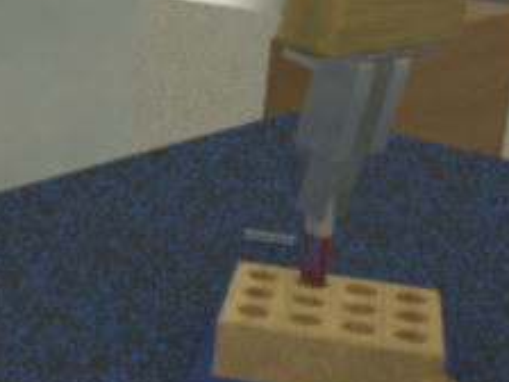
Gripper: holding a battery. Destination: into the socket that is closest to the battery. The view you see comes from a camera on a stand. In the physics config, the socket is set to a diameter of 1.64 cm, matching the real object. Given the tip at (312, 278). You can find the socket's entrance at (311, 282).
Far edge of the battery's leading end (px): (313, 274)
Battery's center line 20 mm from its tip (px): (317, 244)
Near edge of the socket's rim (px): (310, 287)
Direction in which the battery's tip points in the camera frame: [-0.03, 0.96, 0.29]
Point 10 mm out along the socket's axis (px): (313, 264)
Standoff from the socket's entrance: 0.0024 m
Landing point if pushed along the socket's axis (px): (312, 282)
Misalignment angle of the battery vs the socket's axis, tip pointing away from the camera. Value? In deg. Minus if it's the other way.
-1
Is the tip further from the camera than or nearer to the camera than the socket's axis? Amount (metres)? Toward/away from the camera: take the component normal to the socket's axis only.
Can't tell exactly from this view: probably between 0.0130 m nearer and 0.0020 m further. I'd look again from closer, or from another side.
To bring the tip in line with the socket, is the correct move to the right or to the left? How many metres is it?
Left, 0.0005 m
